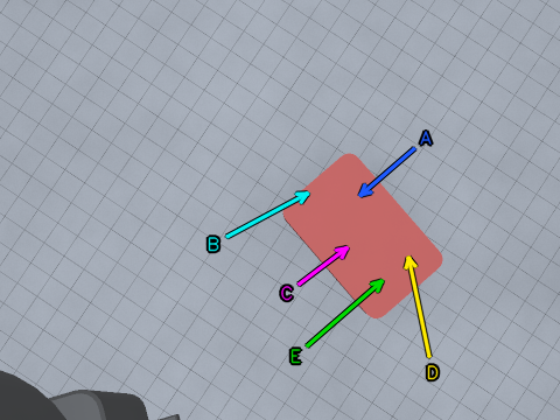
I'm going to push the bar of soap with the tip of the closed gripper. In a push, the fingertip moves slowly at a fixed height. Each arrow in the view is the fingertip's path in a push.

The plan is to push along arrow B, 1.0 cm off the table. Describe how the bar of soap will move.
It slides, and turns clockwise by about 15° (seen from above).
